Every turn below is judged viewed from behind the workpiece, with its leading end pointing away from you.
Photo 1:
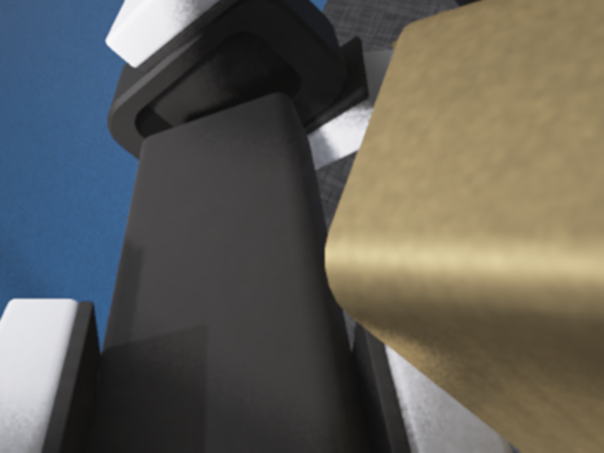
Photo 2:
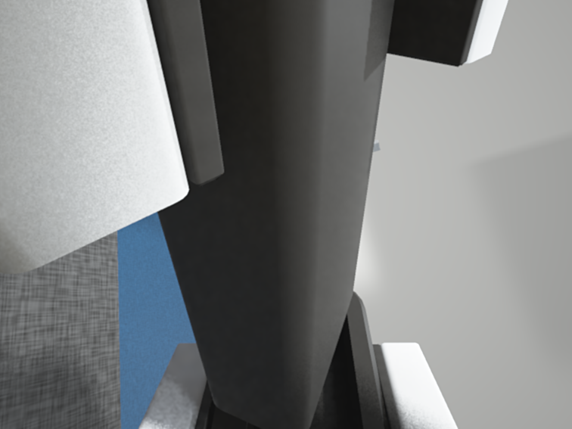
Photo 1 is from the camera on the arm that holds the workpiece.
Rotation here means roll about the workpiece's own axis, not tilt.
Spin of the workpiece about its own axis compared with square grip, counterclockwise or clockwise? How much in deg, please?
counterclockwise, 22°
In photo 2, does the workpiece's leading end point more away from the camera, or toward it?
away
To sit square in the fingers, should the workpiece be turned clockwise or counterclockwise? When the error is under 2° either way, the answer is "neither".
clockwise
